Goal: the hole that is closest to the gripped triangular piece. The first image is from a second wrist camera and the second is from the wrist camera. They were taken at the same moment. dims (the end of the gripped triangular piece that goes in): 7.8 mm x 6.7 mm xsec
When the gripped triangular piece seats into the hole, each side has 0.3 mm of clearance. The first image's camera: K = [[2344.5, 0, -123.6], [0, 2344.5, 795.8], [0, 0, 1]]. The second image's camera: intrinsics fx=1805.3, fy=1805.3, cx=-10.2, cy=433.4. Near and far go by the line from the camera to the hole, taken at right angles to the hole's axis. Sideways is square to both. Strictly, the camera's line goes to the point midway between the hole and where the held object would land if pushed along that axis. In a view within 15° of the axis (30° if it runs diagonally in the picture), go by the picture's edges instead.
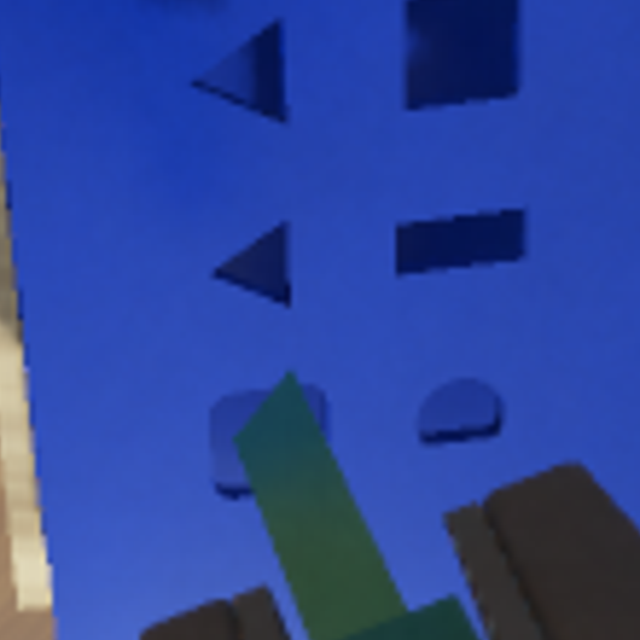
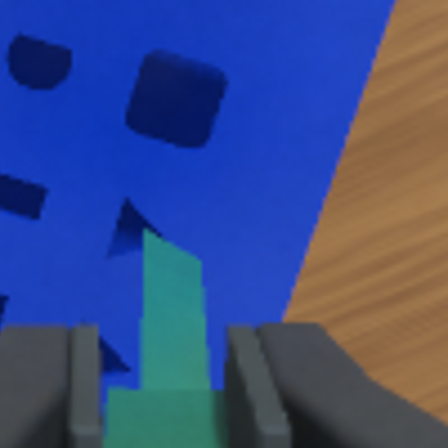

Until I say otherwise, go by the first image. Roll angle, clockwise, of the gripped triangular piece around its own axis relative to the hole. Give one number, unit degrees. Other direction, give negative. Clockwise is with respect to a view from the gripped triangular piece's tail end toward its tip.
-17
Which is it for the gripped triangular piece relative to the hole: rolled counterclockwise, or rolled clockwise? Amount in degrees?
Counterclockwise, 17°
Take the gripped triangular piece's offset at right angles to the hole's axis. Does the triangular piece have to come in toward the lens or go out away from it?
in
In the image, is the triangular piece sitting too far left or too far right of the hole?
Left
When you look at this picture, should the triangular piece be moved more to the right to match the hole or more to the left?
right
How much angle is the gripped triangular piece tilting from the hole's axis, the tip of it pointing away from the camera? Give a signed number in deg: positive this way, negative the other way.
6
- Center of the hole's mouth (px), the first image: [261, 267]
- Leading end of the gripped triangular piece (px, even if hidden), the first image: [281, 416]
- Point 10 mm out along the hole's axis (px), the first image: [276, 309]
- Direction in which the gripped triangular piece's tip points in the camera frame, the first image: [0.01, -0.47, 0.88]
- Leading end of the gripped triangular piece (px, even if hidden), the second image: [162, 259]
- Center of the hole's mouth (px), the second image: [133, 233]
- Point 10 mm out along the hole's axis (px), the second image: [135, 248]
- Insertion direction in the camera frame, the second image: [0.05, -0.30, 0.95]
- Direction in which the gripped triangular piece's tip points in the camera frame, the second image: [0.08, -0.39, 0.91]
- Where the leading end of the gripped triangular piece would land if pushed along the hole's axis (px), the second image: [154, 218]
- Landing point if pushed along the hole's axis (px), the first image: [241, 297]
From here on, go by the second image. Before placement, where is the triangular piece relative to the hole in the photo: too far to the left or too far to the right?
It's too far to the right.
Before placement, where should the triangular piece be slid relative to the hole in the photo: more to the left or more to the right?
It should be slid more to the left.
